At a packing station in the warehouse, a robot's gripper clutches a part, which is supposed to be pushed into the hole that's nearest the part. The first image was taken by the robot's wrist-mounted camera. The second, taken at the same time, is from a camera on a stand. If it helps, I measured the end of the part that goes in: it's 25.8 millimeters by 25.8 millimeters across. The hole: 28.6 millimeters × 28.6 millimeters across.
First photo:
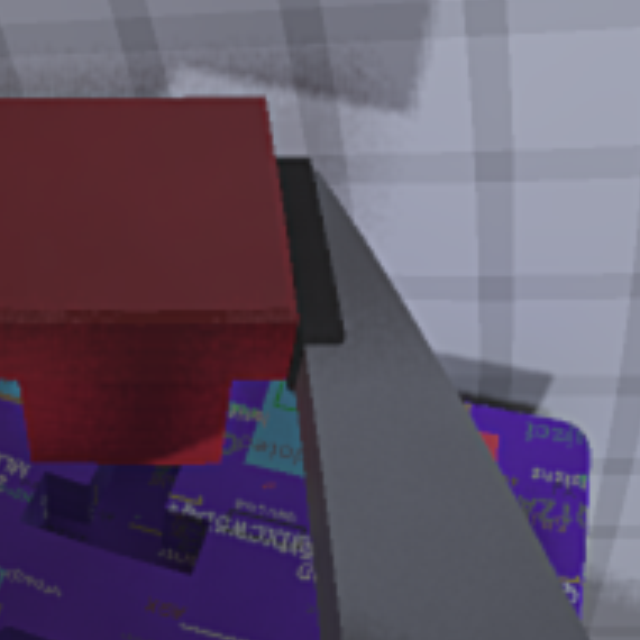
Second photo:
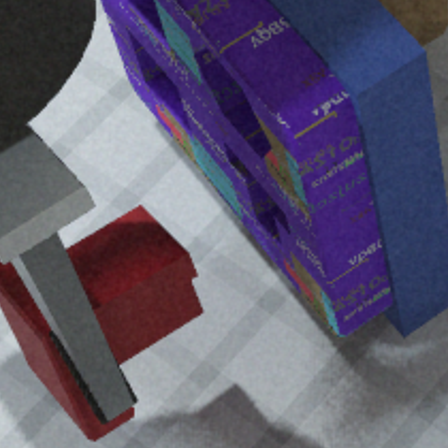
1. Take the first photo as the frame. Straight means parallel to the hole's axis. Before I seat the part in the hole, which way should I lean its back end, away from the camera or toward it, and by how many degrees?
Away from the camera, by 3 degrees.

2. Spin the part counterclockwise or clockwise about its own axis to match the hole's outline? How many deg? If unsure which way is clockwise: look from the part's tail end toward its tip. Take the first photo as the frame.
18 deg clockwise

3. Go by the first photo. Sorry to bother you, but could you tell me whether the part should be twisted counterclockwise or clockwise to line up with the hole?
Clockwise

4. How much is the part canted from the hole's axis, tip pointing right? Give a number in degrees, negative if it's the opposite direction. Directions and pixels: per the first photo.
1
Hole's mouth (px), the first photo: [134, 478]
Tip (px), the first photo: [127, 387]
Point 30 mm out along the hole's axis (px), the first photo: [139, 372]
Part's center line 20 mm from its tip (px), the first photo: [126, 304]
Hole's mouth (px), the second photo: [261, 206]
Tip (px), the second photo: [179, 265]
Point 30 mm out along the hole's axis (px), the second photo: [161, 271]
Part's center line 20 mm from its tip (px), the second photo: [110, 308]
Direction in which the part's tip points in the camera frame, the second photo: [0.79, -0.49, 0.36]
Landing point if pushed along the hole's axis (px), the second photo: [265, 210]
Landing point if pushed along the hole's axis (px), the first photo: [124, 476]
